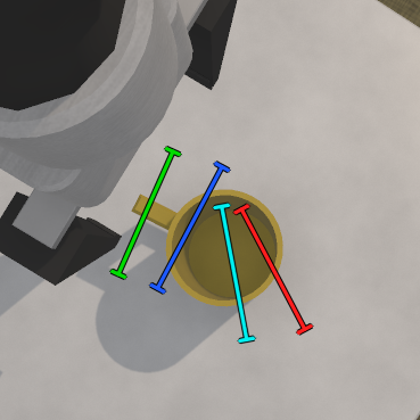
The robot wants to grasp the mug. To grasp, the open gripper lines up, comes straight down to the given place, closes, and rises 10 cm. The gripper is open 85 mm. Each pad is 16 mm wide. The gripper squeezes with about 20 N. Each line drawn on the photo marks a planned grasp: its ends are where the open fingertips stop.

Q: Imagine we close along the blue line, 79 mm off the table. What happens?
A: It's held firmly, and lifts cleanly.
